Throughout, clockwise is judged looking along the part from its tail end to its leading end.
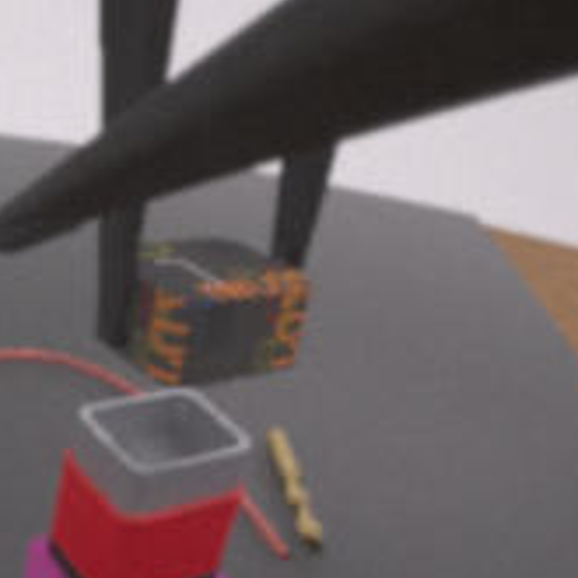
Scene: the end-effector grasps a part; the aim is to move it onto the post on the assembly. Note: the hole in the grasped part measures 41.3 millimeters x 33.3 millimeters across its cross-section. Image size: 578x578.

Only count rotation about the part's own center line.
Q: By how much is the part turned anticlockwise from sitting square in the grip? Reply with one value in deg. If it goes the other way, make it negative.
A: +4
